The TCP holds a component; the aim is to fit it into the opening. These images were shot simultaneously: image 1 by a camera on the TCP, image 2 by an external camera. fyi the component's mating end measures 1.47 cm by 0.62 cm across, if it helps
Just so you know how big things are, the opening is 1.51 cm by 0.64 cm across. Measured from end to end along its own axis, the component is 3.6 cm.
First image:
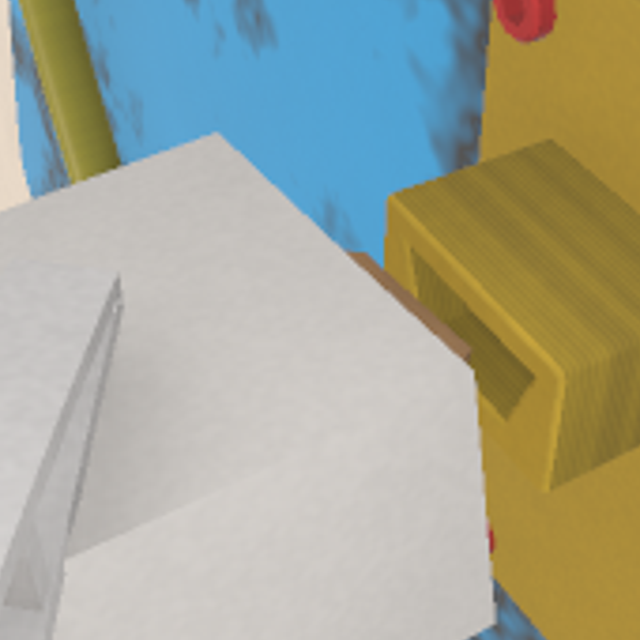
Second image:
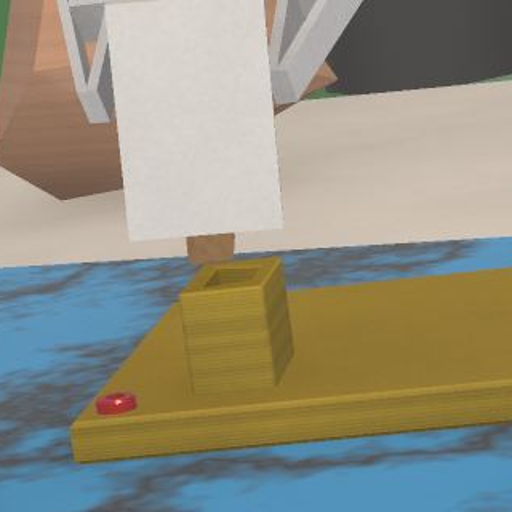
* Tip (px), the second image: (213, 255)
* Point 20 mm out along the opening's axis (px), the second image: (210, 130)
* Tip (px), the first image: (419, 332)
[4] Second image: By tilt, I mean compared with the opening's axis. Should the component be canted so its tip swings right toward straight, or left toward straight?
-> Right
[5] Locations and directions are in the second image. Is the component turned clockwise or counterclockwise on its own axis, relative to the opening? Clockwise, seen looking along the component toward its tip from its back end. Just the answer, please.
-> Counterclockwise
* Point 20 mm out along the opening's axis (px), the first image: (188, 454)
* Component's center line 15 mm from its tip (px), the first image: (212, 424)
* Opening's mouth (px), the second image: (230, 274)
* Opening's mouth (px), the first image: (460, 342)
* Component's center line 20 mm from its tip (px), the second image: (198, 109)
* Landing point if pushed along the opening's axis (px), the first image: (458, 316)
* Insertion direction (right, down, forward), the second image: [0.13, 0.96, 0.26]
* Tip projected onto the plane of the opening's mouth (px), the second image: (216, 276)
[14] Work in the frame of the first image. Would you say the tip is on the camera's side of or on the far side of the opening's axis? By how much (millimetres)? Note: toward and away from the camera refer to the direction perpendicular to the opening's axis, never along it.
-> Camera's side, 1 mm
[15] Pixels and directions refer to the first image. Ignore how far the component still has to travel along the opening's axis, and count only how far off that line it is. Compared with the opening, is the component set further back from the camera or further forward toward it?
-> Further forward
